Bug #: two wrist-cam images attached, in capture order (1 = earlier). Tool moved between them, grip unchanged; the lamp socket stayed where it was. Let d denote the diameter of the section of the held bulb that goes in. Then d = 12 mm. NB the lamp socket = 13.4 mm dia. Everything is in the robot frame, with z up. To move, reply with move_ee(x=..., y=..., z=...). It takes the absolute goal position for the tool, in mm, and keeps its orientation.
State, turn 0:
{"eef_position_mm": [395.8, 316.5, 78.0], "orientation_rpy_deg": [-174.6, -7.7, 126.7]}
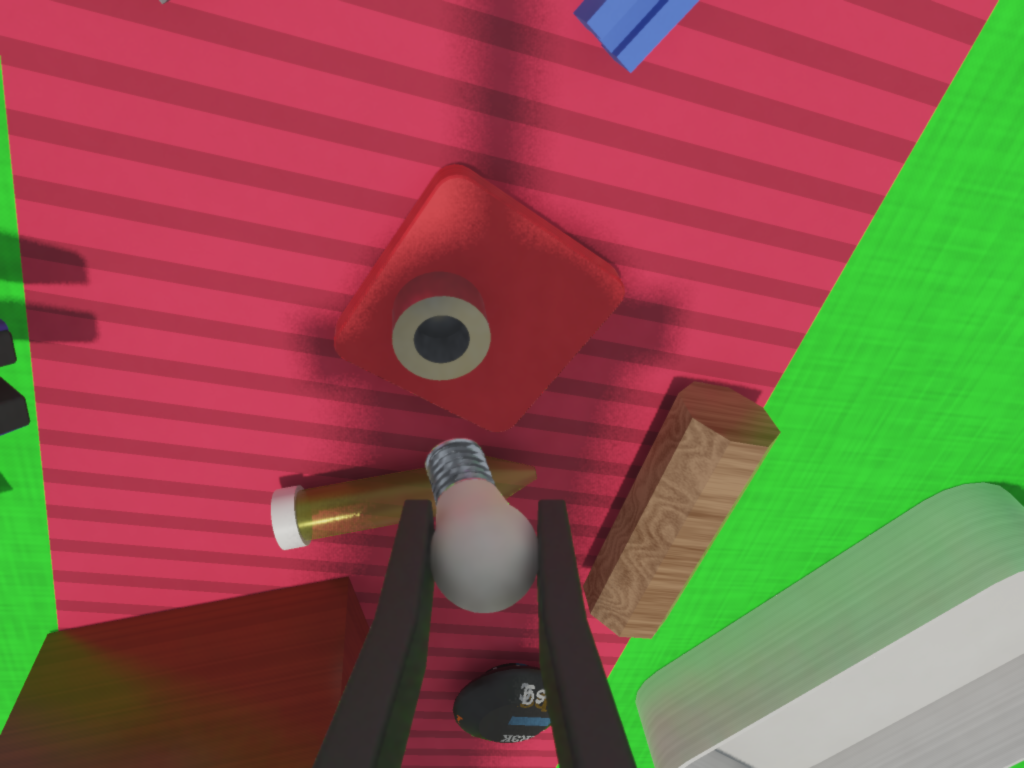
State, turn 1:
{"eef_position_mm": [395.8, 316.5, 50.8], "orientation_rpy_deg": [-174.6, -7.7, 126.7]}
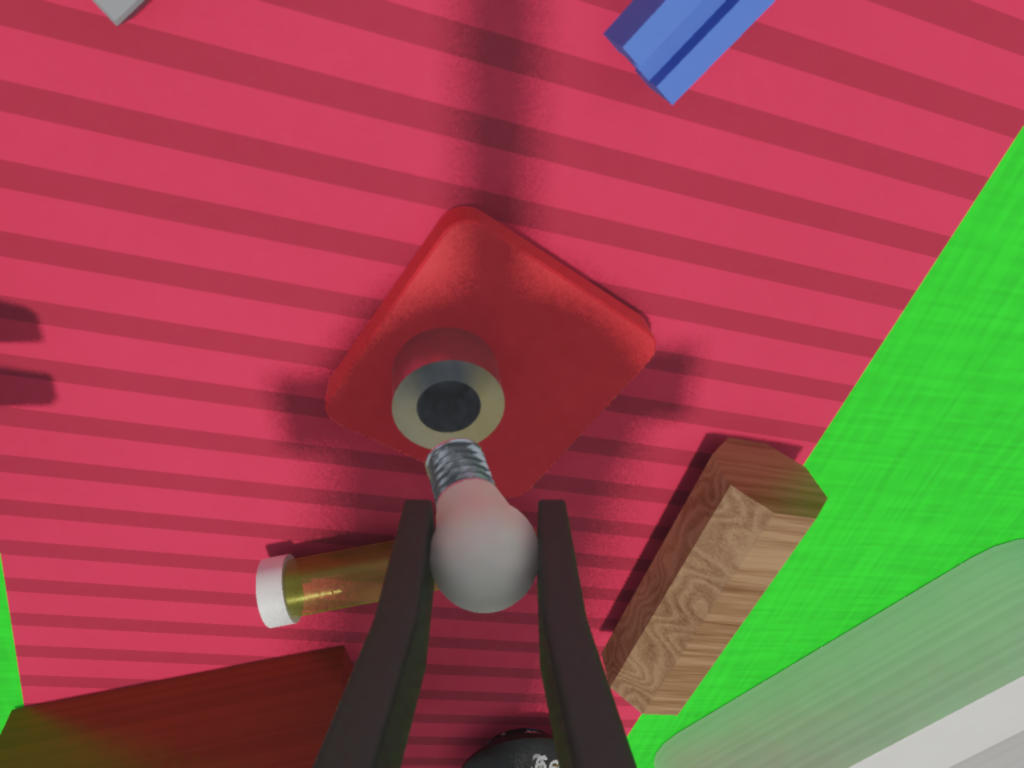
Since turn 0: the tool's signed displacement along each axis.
[0.0, 0.0, -27.2]
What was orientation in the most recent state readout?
[-174.6, -7.7, 126.7]
